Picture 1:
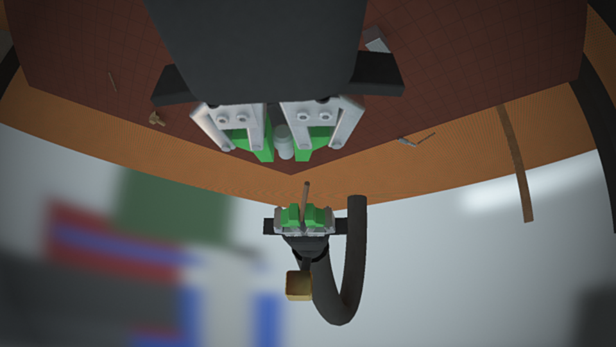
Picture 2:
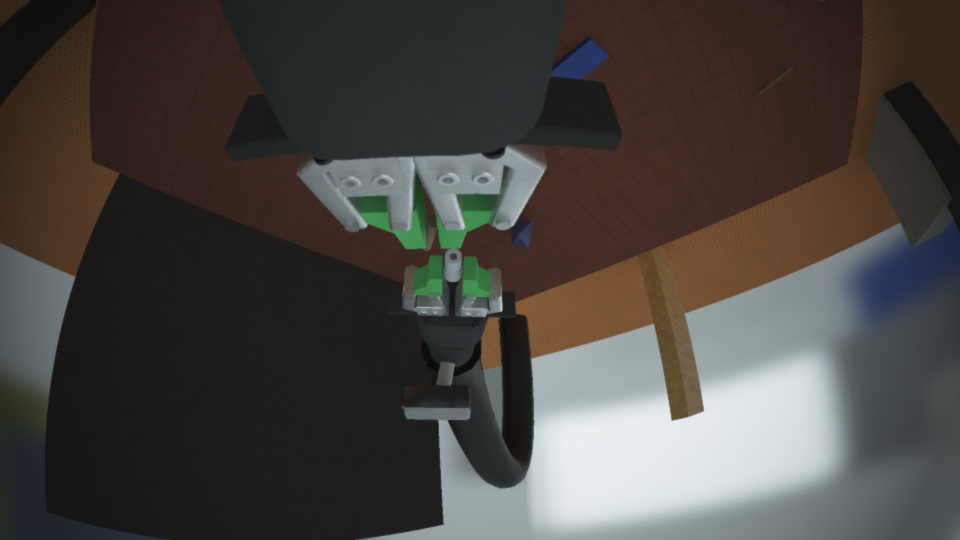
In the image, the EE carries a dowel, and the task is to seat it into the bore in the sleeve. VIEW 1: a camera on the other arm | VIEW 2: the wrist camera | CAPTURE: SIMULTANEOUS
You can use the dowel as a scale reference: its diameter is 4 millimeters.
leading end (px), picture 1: (307, 183)
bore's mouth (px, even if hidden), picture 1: (286, 152)
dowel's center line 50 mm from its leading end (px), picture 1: (301, 218)
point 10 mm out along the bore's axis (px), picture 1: (287, 159)
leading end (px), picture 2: (426, 246)
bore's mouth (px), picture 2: (453, 255)
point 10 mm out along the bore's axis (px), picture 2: (453, 247)
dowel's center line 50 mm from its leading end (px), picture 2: (433, 222)
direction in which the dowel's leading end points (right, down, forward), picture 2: [-0.19, 0.10, 0.98]
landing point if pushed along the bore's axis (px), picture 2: (429, 271)
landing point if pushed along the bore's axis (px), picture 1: (307, 167)

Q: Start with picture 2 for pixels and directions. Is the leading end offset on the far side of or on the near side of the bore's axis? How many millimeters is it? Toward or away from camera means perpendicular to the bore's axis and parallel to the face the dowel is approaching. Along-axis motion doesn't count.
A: near side, 9 mm

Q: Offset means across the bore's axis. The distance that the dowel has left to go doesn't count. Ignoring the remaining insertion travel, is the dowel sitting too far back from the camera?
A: No.

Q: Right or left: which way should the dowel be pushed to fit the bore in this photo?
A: It should be pushed to the right.

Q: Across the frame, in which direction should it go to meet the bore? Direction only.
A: right

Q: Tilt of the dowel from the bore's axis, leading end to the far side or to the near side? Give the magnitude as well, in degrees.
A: far side, 20°

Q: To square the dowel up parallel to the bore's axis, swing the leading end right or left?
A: right

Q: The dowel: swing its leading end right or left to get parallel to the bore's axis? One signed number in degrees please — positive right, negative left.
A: +5

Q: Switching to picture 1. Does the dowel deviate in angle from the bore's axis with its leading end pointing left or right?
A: right

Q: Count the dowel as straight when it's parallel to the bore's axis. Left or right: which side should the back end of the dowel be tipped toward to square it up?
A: Right
